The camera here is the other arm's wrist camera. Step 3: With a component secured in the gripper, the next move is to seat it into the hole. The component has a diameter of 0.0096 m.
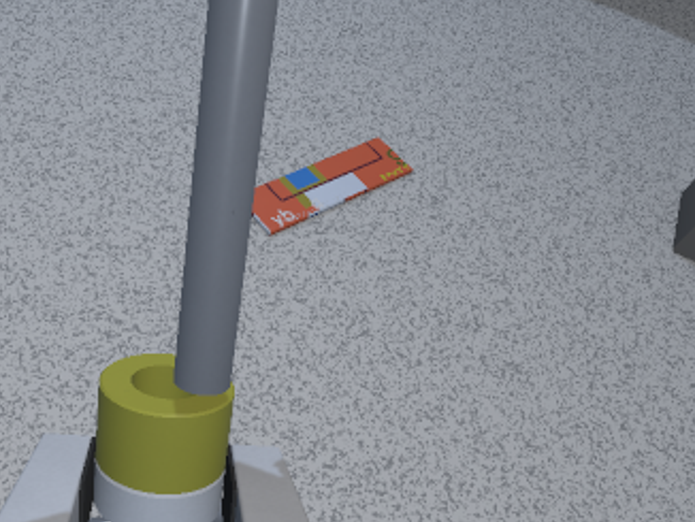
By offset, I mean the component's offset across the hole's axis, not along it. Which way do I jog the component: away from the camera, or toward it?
away
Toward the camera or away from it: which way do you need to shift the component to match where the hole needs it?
Away
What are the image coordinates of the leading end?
[201, 381]
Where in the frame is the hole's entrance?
[167, 381]
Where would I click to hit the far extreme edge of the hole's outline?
[169, 365]
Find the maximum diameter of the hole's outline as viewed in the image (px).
73
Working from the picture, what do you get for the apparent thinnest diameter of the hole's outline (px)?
33
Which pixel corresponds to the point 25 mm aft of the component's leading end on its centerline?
[217, 238]
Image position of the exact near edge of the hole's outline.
[164, 398]
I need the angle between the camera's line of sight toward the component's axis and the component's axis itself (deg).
63
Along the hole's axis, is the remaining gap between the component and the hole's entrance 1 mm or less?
no
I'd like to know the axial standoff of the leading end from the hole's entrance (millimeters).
2.6
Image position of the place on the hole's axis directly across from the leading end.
[168, 368]
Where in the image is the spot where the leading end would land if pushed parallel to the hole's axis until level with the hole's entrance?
[200, 395]
